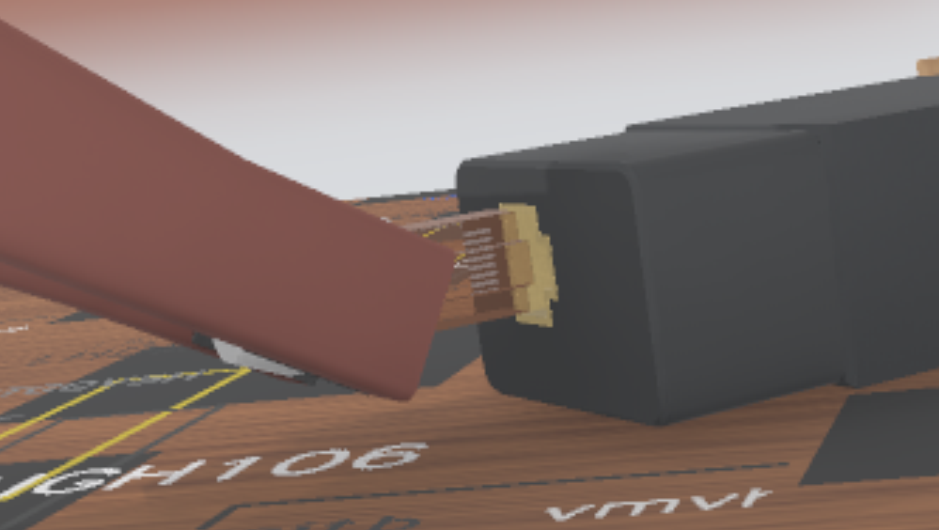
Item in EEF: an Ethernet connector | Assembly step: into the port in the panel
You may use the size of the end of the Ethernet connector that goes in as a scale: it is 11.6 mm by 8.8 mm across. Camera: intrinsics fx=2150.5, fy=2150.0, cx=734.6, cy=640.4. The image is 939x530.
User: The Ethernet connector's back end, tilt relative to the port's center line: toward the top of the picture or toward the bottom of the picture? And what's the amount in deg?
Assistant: 0°

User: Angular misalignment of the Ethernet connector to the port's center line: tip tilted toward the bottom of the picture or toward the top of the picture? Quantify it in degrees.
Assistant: 0°

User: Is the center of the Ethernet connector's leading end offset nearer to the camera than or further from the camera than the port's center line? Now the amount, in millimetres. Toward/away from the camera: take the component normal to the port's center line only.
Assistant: nearer, 0.6 mm

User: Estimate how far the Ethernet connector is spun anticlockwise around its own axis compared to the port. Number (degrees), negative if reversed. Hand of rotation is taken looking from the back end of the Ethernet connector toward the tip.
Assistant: 0
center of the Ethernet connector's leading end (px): (511, 260)
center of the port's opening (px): (525, 264)
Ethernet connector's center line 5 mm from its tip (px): (472, 267)
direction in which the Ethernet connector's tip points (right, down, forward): [0.84, -0.26, 0.48]
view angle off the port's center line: 63°
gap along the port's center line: 2.0 mm
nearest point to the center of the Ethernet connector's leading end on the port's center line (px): (510, 267)
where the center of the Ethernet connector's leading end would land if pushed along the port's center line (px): (526, 257)
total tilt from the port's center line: 1°
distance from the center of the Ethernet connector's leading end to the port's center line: 1.0 mm
